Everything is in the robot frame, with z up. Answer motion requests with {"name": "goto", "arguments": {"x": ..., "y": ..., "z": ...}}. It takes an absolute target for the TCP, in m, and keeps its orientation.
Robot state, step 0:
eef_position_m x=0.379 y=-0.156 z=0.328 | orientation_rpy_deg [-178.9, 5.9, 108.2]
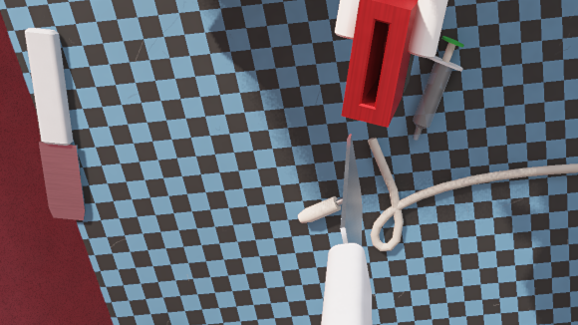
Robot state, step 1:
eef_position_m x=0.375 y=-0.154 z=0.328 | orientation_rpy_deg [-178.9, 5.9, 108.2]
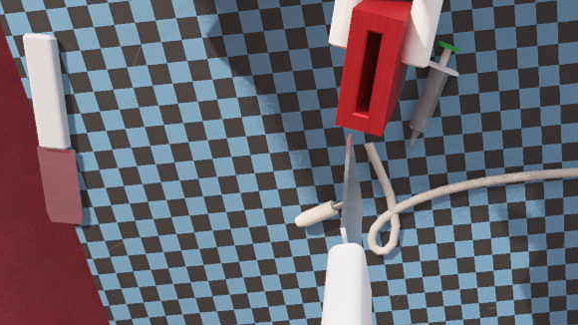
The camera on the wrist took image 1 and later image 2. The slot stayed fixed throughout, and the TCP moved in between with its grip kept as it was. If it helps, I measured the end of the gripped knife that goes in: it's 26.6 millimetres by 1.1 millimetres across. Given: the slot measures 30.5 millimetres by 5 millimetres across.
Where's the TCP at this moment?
x=0.375 y=-0.154 z=0.328
